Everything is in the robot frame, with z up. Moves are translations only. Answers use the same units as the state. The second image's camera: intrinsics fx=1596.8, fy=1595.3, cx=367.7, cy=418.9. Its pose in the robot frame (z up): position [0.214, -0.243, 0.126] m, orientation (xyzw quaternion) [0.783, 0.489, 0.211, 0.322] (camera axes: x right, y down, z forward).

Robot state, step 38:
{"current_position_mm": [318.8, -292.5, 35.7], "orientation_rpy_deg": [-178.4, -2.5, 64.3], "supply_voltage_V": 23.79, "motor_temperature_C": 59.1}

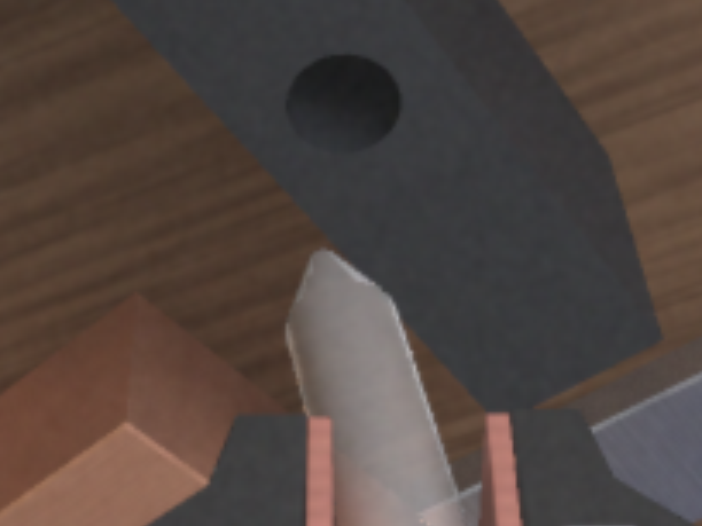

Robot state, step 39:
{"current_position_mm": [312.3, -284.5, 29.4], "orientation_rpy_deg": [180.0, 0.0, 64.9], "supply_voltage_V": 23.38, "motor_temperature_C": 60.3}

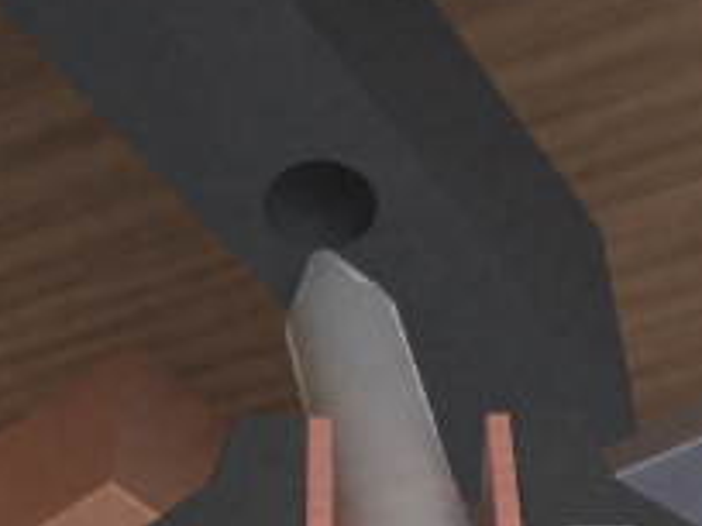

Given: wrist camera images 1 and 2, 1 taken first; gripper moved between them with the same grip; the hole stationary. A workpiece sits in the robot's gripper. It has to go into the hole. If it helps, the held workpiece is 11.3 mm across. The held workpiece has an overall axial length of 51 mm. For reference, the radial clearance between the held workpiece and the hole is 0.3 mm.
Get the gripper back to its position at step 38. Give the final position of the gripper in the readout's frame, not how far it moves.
[318.8, -292.5, 35.7]
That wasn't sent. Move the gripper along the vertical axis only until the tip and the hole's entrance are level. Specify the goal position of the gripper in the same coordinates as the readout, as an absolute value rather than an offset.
[312.3, -284.5, 26.0]
